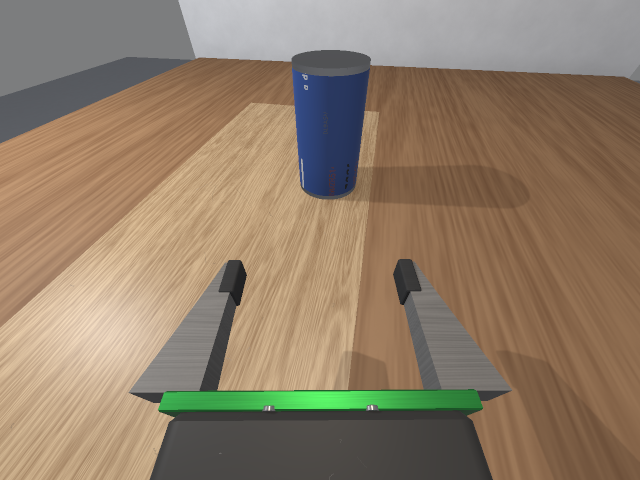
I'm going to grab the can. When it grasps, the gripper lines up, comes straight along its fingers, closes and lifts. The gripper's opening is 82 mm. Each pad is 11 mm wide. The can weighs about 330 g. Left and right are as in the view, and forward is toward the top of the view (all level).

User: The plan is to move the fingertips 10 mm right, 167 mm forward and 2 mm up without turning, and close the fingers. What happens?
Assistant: It's held firmly, and lifts cleanly.
